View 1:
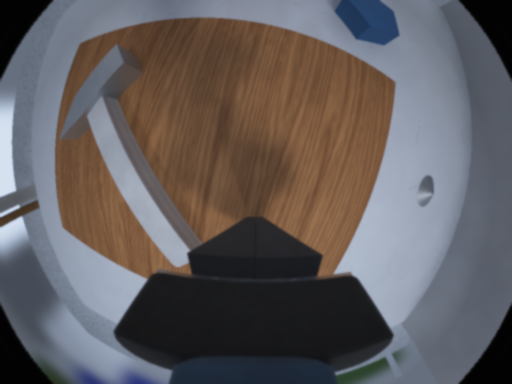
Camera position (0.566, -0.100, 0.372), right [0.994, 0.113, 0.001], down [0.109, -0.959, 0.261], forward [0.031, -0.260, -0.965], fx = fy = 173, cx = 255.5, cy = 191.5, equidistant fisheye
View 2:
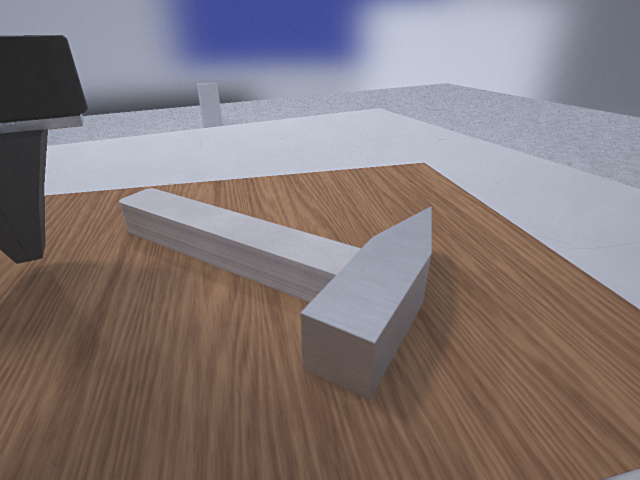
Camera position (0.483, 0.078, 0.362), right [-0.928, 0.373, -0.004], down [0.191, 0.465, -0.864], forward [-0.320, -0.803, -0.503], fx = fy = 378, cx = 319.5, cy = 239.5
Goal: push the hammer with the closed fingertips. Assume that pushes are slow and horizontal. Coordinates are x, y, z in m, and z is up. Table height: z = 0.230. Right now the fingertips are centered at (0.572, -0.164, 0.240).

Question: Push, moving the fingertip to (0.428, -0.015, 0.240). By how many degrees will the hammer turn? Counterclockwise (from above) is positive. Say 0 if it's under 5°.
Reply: 32
